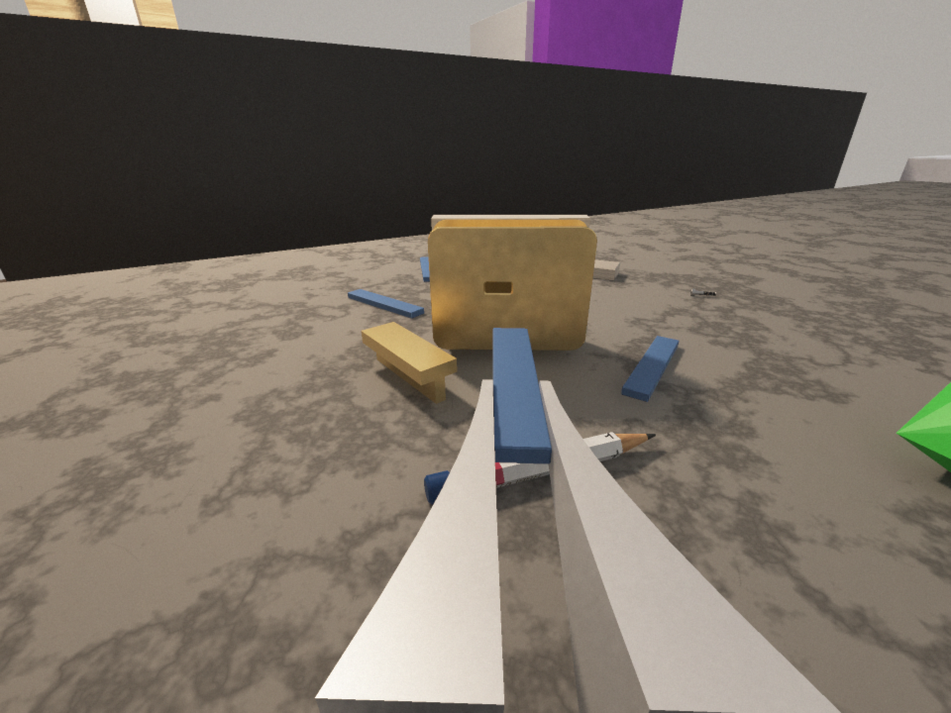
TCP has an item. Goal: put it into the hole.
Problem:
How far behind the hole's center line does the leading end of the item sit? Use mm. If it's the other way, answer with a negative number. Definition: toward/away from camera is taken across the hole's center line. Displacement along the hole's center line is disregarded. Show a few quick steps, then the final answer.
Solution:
Tip at (510, 333), hole at (498, 288)
Gap along the axis ≈ 65.3 mm
Pushed straight in, it lands at (504, 280)
Its miss has a component of 7.0 px toward the viewer
Scale that way ≈ 1.94 px/mm
Offset = 7.0 / 1.94 = 3.6 mm
=> -3.6
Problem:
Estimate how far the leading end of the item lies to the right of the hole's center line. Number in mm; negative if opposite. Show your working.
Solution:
Tip at (510, 333), hole at (498, 288)
Gap along the axis ≈ 65.3 mm
Pushed straight in, it lands at (504, 280)
Its miss has a component of 6.9 px to the right
Scale that way ≈ 2.01 px/mm
Offset = 6.9 / 2.01 = 3.4 mm
=> +3.4
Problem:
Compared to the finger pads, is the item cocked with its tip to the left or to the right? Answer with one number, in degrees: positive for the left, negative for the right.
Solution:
0
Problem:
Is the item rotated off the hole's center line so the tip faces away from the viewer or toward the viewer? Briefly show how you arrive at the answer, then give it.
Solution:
If it were straight, the item would be seen about 24° from end-on
It's seen about 22° from end-on
Its tail end leans 24 - 22 = 2° toward the viewer, so its tip points away from the viewer
=> away
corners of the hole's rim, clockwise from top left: (484, 282), (511, 282), (511, 293), (484, 293)
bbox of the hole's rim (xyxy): [484, 282, 511, 293]
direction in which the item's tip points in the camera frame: [0.03, -0.42, 0.91]
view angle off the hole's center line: 18°
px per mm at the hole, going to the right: 2.0
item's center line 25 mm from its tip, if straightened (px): (513, 366)
